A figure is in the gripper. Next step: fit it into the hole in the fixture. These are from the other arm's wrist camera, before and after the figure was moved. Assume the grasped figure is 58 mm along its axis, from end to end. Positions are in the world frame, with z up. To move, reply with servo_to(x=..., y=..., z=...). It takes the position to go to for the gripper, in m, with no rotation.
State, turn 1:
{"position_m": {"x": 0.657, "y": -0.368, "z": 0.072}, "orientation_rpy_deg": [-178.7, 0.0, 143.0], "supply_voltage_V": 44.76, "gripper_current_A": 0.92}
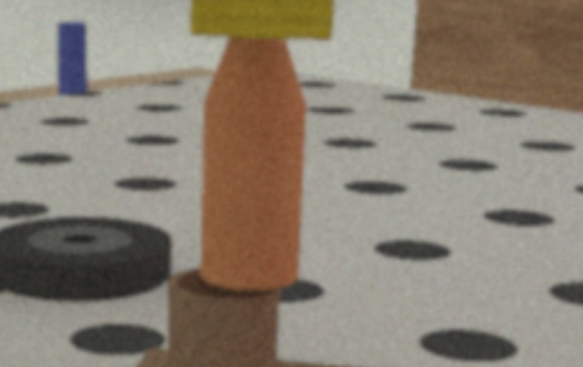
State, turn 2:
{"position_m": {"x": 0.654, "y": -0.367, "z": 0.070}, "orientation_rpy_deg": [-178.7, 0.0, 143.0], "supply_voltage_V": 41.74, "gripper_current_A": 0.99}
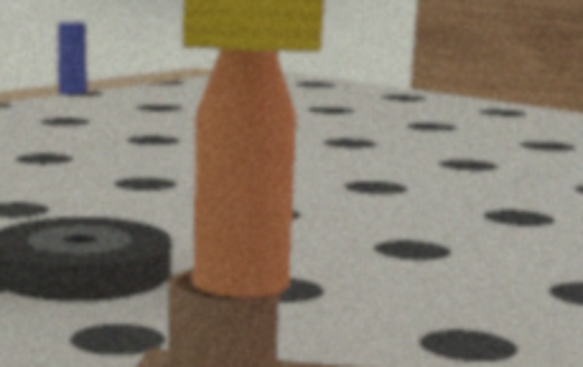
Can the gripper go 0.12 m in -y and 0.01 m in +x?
servo_to(x=0.664, y=-0.487, z=0.070)

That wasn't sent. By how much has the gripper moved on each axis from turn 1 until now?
{"x": -0.003, "y": 0.001, "z": -0.002}

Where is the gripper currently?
{"x": 0.654, "y": -0.367, "z": 0.070}

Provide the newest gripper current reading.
0.99 A
